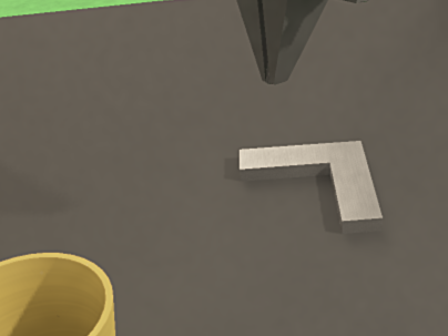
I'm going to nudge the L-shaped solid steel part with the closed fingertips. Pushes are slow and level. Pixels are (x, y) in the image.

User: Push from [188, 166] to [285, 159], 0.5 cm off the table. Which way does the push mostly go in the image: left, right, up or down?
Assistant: right

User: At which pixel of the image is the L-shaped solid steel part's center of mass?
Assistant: [323, 174]

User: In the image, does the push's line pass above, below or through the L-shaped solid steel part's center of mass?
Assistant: Above it

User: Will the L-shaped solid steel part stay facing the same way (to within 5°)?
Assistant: No
